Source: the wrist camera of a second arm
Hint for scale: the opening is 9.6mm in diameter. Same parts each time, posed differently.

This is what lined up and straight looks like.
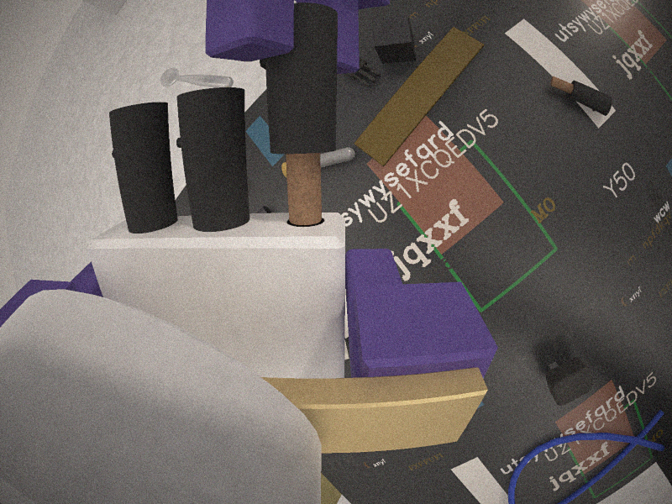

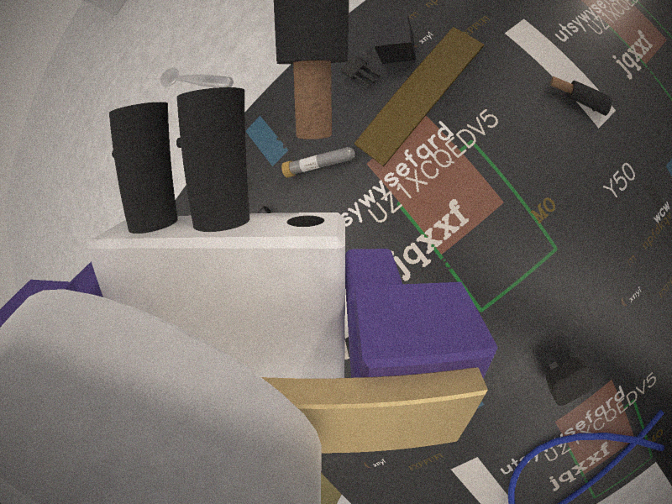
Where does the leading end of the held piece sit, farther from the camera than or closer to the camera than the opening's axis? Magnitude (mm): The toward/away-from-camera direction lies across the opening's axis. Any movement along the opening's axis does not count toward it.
1.4 mm closer
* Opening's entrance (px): x=305, y=220
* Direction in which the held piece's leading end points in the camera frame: [0.01, 0.85, 0.53]

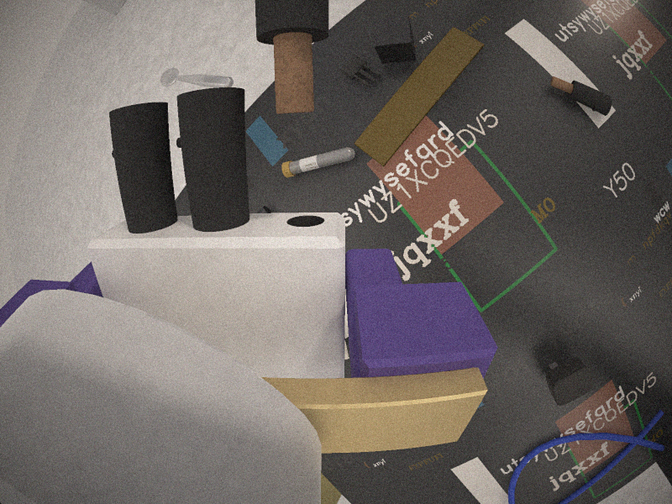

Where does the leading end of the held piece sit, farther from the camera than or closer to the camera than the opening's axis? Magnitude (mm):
5.0 mm closer
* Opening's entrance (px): x=305, y=220
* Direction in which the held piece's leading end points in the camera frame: [0.02, 0.90, 0.43]
